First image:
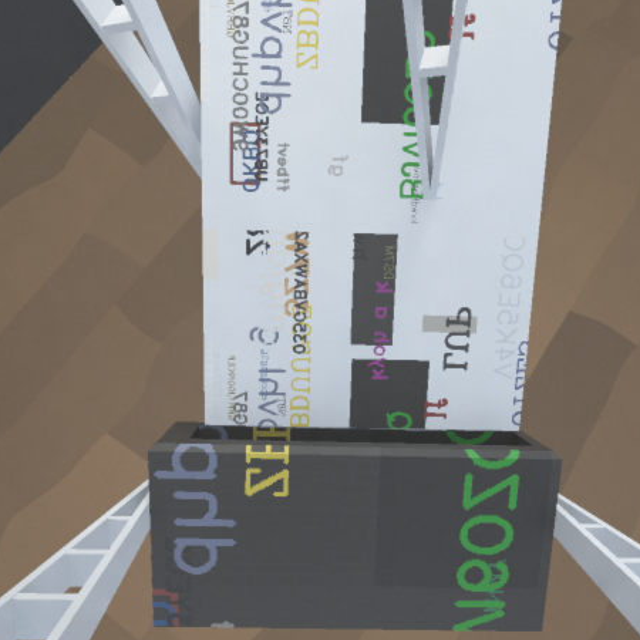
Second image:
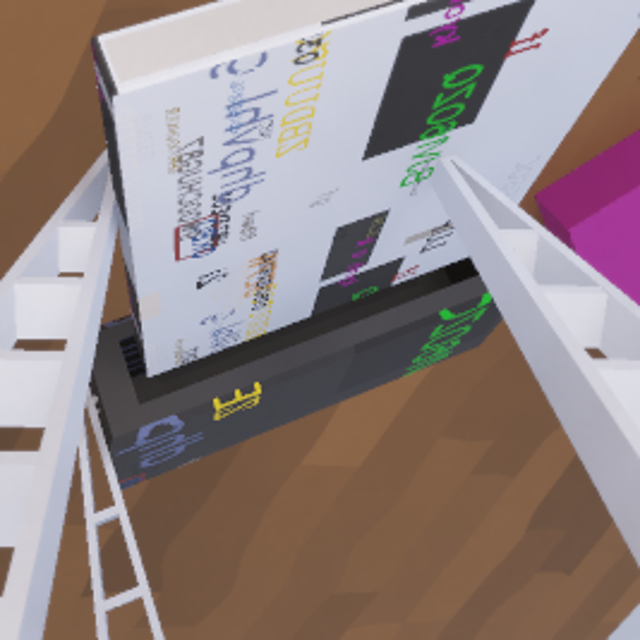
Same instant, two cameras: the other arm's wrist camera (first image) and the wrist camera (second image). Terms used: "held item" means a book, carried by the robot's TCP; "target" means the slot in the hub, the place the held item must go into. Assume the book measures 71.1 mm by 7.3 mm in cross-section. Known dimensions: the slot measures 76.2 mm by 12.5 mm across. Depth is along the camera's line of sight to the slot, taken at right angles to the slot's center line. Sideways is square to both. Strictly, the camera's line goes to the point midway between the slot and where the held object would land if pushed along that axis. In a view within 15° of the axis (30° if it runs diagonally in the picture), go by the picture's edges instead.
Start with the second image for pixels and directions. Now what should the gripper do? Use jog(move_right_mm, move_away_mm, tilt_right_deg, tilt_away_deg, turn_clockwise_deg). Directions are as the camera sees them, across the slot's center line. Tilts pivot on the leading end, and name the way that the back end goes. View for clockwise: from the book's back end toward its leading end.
jog(0.3, -0.8, 0, 0, 0)

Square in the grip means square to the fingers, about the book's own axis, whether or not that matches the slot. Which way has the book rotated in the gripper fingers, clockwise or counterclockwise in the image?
Counterclockwise

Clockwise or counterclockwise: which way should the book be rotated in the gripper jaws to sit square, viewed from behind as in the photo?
Clockwise
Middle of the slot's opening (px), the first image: [359, 435]
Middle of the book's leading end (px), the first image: [361, 425]
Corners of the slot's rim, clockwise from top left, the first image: [199, 425], [512, 431], [534, 446], [189, 438]
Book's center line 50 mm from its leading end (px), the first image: [370, 199]
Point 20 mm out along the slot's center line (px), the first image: [363, 348]
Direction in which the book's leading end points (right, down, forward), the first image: [-0.03, 0.98, 0.19]
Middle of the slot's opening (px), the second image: [315, 302]
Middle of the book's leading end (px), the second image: [316, 293]
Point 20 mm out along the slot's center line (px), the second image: [329, 263]
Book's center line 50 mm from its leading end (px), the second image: [354, 178]
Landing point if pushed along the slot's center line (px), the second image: [315, 297]
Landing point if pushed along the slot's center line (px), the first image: [360, 434]
